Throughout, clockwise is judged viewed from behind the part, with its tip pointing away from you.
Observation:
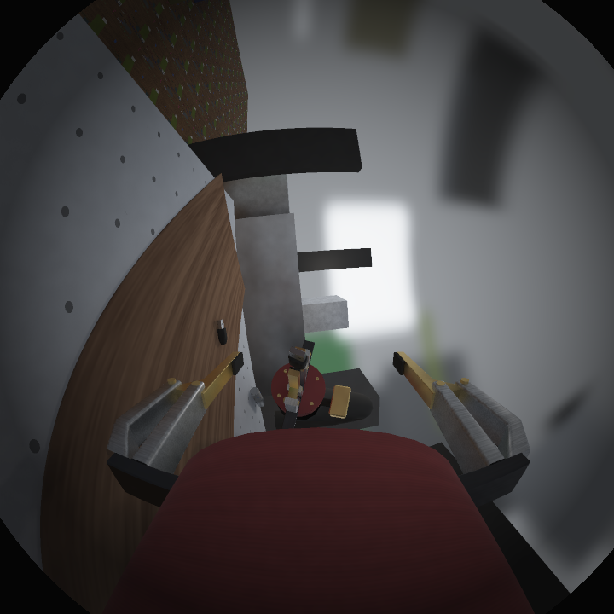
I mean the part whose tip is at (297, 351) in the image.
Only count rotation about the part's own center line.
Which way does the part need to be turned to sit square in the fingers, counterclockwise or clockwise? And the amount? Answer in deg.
clockwise, 10 degrees
